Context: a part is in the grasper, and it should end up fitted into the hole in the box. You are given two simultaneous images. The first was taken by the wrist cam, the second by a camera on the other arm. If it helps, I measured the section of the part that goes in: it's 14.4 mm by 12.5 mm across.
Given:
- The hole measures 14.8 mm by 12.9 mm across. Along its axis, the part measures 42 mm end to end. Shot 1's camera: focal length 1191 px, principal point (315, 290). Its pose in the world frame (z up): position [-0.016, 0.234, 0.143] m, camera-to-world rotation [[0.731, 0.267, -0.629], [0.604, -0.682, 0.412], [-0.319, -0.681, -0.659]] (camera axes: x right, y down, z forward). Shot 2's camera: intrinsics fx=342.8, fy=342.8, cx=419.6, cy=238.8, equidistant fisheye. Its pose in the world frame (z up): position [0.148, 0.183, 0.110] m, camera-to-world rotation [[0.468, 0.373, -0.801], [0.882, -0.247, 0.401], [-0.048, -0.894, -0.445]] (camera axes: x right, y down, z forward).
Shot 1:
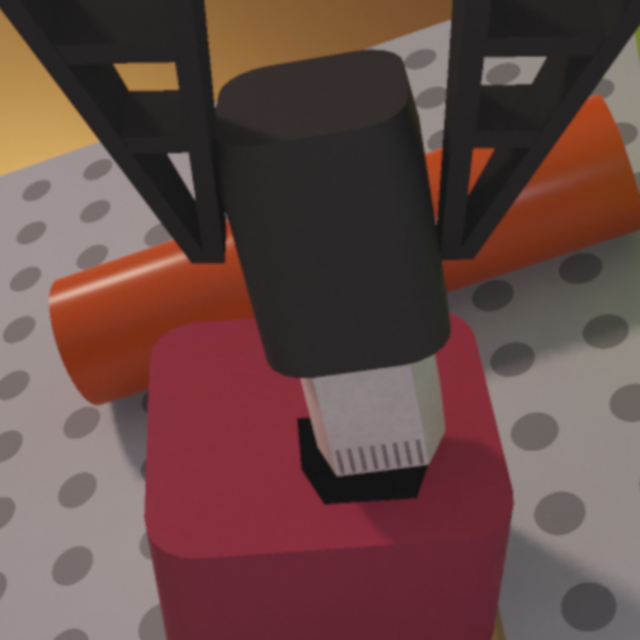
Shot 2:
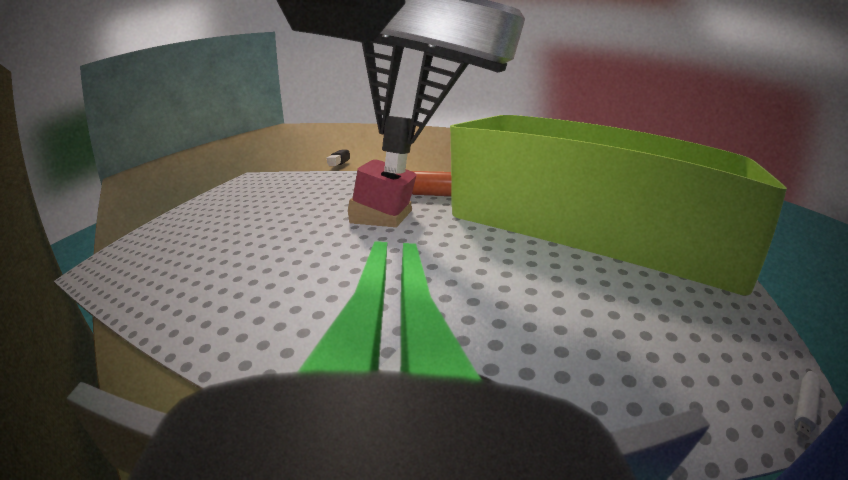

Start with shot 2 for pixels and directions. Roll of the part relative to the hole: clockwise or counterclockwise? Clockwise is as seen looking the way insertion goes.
clockwise
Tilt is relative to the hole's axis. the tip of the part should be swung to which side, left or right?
left
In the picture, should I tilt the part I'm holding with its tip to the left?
Yes
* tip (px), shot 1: (381, 432)
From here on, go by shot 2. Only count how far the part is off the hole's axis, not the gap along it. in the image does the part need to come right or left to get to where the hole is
left
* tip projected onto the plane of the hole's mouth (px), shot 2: (392, 176)
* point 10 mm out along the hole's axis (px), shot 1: (365, 397)
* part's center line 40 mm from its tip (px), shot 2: (399, 120)
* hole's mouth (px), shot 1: (364, 456)
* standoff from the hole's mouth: 3.7 mm
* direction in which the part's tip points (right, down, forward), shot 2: [-0.13, 0.92, 0.36]
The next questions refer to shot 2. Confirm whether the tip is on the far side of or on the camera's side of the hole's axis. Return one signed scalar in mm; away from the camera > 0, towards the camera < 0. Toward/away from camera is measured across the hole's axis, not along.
-0.4
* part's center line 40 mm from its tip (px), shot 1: (314, 118)
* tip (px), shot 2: (393, 171)
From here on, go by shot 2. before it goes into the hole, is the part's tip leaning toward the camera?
yes
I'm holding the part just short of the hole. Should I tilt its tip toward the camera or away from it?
Away from the camera.
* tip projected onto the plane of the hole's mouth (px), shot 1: (380, 453)
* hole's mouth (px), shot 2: (390, 175)
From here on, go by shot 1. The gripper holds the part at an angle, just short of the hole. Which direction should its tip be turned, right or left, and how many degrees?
Left, 10 degrees
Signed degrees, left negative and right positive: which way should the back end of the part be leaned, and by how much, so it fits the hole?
+10°
